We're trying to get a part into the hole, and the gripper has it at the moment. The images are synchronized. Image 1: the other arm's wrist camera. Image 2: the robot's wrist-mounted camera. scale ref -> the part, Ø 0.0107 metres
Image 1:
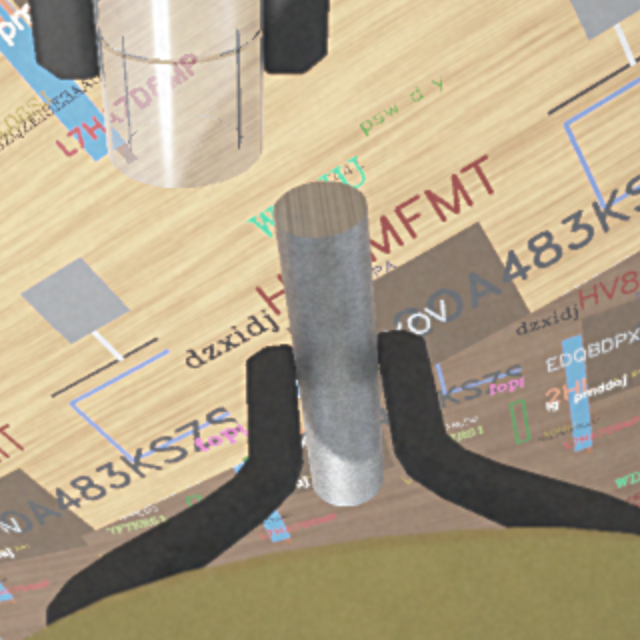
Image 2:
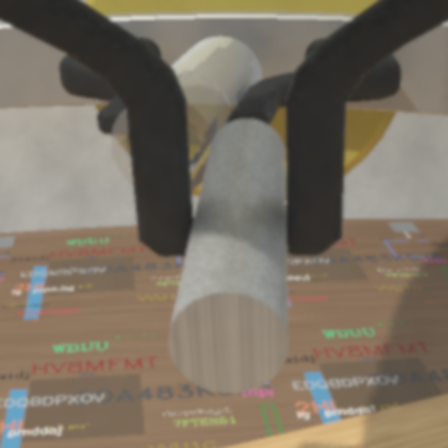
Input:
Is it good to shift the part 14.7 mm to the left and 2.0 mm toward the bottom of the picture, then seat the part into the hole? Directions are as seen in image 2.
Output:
Not yet. Tilt the part's tail end 8° to the left, pivoting on its tip. Then make that move, and slide it straight in.

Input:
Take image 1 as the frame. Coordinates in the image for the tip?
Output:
(319, 208)

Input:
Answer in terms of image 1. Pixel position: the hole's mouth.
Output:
(185, 144)

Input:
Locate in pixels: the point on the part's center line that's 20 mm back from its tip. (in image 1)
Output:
(334, 336)

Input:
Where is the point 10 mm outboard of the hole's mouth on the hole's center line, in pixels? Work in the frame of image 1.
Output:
(189, 219)

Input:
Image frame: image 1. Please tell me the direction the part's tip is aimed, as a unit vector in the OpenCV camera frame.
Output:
[-0.17, -0.80, -0.58]

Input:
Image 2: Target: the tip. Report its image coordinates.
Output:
(247, 154)

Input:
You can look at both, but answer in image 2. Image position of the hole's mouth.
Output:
(162, 146)

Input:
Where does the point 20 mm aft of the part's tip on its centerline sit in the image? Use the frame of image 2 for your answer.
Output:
(241, 210)

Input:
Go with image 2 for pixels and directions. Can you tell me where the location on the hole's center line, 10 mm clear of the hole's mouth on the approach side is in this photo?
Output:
(143, 169)

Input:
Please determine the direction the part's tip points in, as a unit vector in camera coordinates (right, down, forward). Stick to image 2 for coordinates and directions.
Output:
[0.02, -0.59, 0.81]

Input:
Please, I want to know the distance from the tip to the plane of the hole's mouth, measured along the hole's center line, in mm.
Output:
7.4 mm

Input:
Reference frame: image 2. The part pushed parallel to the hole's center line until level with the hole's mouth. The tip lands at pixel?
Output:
(255, 138)

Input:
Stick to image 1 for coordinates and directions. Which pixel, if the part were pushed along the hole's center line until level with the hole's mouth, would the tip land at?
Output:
(322, 151)

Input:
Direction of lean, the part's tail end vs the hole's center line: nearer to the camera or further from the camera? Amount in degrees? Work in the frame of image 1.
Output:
0°
